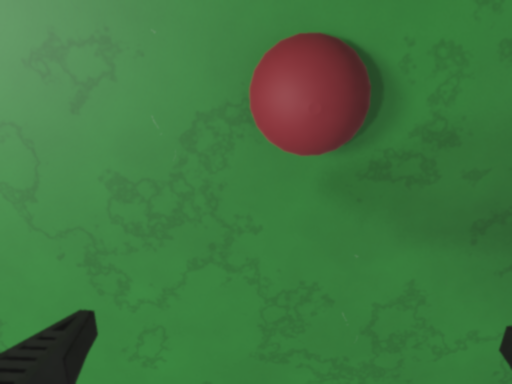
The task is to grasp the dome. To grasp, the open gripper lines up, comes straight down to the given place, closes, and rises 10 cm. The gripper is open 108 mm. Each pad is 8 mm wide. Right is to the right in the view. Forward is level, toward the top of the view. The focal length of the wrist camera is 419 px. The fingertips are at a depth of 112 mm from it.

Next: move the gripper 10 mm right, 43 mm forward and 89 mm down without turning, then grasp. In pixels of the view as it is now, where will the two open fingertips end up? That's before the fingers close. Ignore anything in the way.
(184, 101) and (441, 108)

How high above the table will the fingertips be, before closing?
19 mm

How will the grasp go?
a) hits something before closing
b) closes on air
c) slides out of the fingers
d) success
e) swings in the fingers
c

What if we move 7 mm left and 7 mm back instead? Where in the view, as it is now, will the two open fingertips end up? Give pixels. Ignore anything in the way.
(76, 342) and (471, 357)
